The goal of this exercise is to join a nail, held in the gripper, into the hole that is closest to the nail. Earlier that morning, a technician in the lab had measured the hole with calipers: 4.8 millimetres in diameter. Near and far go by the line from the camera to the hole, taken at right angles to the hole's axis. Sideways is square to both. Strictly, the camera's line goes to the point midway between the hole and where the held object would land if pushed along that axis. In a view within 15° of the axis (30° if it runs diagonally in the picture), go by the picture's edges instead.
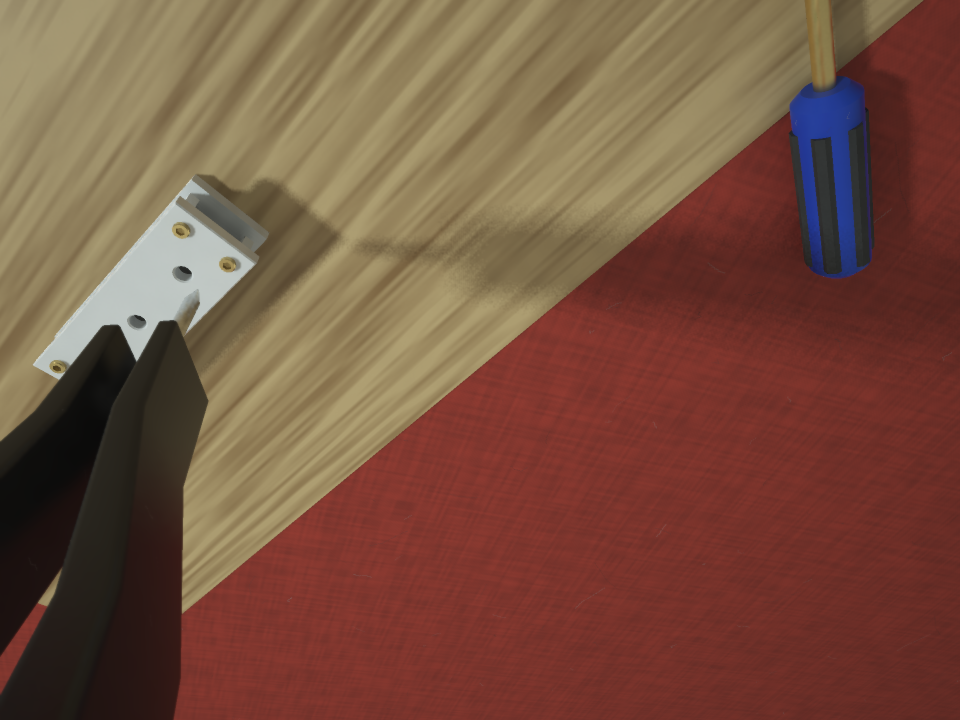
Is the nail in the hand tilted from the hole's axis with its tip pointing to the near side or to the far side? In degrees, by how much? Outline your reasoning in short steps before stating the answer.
Tip at (197, 290)
10 mm back along its center line: (187, 310)
If it were straight, that would be at (187, 310)
The difference has a component of 0.0 px to the far side
At about 3.15 px/mm, that's 0.0 / 3.15 = 0.0 mm
Its tail end leans asin(0.0 / 10) = 0° that way
Answer: 0°
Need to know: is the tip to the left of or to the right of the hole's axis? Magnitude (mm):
5.2 mm right
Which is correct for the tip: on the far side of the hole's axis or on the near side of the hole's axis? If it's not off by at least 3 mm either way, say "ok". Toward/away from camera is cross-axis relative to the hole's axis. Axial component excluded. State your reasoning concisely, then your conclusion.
Tip at (197, 290), hole at (182, 274)
Gap along the axis ≈ 12.2 mm
Pushed straight in, it lands at (209, 267)
Its miss has a component of 18.3 px to the near side
Scale that way ≈ 2.94 px/mm
Offset = 18.3 / 2.94 = 6.2 mm
Answer: Near side
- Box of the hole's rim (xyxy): [173, 267, 191, 281]
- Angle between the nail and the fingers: 0°
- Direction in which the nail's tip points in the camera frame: [-0.07, -0.61, 0.79]
